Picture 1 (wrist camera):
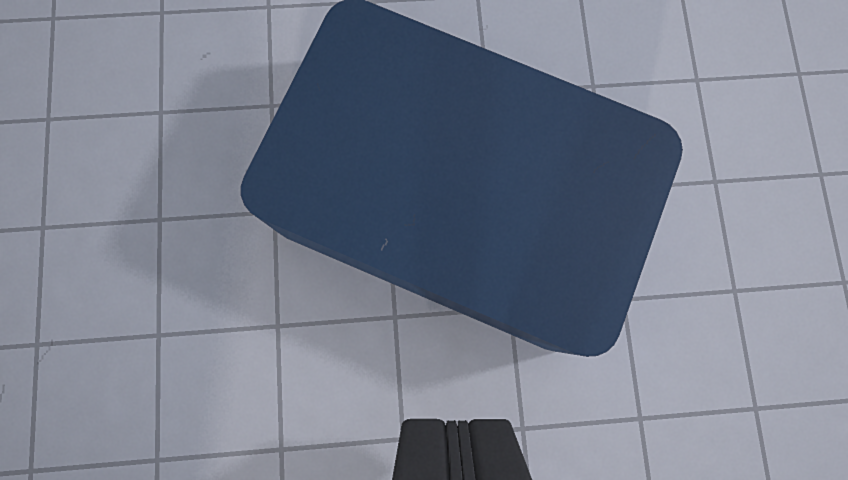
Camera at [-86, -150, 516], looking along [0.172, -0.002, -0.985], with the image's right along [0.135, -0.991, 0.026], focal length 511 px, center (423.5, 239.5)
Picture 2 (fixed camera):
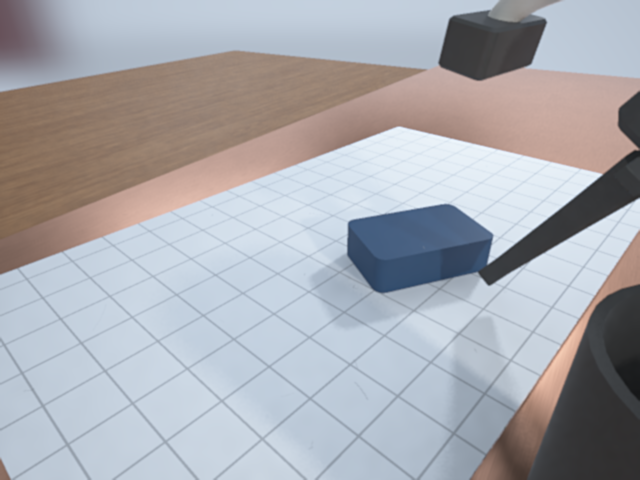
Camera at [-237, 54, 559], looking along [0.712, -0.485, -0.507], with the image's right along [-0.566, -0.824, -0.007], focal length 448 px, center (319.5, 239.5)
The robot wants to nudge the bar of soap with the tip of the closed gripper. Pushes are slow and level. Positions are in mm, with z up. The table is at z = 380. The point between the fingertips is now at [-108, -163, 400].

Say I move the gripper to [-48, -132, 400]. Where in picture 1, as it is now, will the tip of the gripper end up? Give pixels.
[356, 152]

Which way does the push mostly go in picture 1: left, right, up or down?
up

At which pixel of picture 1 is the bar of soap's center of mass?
[460, 183]

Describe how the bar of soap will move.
It slides, and turns clockwise by about 25° (seen from above).
